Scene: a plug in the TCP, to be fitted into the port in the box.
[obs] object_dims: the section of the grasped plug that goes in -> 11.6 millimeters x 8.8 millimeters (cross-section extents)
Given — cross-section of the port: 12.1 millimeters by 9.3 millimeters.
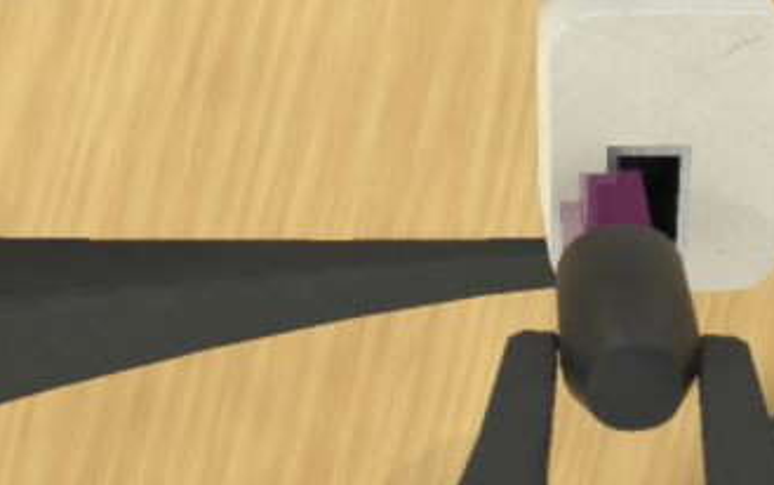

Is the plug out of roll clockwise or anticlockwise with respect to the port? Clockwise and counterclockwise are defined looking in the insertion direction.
anticlockwise
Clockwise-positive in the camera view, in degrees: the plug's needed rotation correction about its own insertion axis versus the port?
2.6°
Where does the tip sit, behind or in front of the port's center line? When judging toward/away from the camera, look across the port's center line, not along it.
in front
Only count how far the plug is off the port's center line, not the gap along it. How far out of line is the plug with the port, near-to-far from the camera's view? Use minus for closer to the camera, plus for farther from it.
-1.1 mm
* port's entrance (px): (647, 205)
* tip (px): (610, 219)
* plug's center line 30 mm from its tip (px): (631, 362)
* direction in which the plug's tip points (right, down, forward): [-0.09, -0.55, 0.83]
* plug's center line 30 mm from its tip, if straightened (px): (644, 362)
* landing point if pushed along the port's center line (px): (607, 207)
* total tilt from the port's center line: 2.2°
